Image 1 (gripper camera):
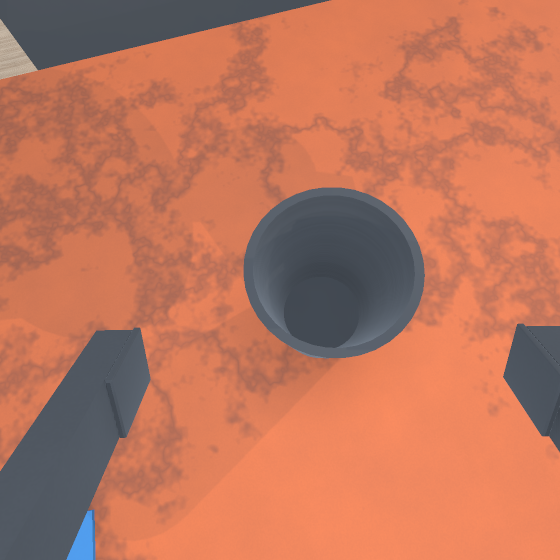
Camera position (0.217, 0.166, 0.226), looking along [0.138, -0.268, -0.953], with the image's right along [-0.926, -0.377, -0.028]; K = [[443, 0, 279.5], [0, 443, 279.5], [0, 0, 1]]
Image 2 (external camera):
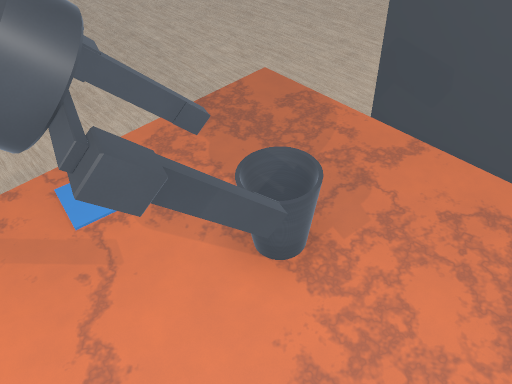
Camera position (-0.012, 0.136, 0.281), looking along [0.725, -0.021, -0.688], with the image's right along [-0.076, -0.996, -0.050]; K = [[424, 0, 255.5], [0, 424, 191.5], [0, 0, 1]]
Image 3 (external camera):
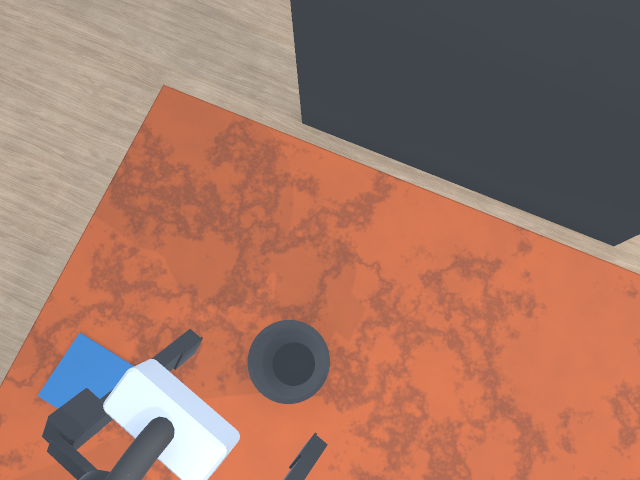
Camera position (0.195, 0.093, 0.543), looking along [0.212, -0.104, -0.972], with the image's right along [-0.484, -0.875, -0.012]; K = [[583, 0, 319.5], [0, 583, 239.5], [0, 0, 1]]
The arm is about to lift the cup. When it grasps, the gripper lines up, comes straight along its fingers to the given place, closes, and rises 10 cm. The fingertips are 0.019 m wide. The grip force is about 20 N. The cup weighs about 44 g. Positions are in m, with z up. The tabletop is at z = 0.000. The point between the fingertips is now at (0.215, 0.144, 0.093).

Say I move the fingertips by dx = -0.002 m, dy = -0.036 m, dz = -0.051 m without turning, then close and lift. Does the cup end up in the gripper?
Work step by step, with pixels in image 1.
Open fingertips: (225, 294) and (477, 291)
Their height above the table: 0.042 m
Way in: clear.
The fingers overlap it by 0.045 m from their tips.
Width at the pads: 0.060 m
Once gripped, the pads press on it about 10° from head-on.
Weight: about 44 g
Center of mass: (325, 296)
The pads can hold that.
Answer: Yes.

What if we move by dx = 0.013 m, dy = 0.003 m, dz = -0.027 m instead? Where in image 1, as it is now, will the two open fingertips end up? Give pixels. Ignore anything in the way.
(132, 358) and (434, 355)
